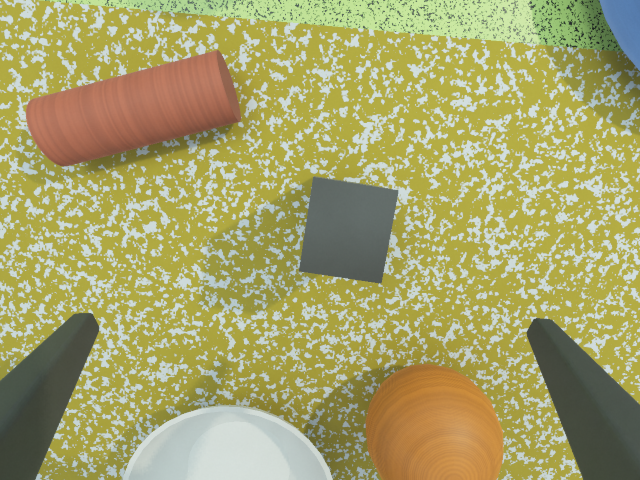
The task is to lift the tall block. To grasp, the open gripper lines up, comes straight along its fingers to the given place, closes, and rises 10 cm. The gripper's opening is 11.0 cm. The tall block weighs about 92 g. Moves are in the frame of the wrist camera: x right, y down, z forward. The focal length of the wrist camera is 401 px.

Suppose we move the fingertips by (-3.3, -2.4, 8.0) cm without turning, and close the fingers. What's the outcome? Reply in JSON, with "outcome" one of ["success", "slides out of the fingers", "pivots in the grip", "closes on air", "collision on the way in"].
{"outcome": "collision on the way in"}

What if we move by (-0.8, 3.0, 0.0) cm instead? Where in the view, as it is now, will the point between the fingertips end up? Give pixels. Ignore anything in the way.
(281, 440)

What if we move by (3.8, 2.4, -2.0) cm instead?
(499, 459)

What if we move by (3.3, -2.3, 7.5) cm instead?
(391, 236)

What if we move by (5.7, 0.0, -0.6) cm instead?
(550, 328)

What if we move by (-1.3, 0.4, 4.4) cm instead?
(279, 309)

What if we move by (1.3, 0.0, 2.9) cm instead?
(356, 304)

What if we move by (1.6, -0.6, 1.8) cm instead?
(370, 289)

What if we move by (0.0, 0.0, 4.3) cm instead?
(316, 298)
